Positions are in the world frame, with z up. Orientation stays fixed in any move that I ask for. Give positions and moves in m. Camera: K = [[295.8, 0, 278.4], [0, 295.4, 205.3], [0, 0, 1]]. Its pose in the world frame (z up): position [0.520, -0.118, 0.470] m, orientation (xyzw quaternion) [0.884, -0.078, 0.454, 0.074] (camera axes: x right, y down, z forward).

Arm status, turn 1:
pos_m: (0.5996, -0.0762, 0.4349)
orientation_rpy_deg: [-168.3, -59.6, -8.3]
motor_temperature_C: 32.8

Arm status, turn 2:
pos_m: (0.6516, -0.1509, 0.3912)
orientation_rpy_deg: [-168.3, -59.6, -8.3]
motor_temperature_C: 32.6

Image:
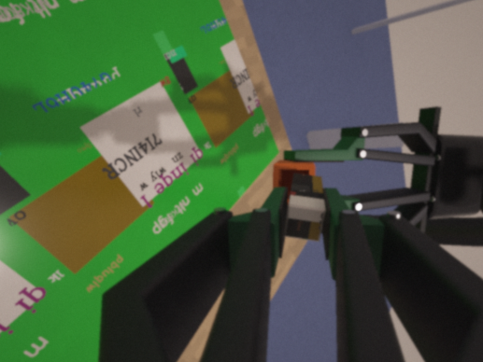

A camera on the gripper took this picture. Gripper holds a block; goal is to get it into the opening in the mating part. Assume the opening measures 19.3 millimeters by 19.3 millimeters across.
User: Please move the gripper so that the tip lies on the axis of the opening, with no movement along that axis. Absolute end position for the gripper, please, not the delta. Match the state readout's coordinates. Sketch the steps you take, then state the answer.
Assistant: Now at (0.6516, -0.1509, 0.3912)
Move by (-0.0039, 0.0011, -0.0065)
x: 0.6516 - 0.0039 = 0.6477
y: -0.1509 + 0.0011 = -0.1498
z: 0.3912 - 0.0065 = 0.3847
=> (0.6477, -0.1498, 0.3847)
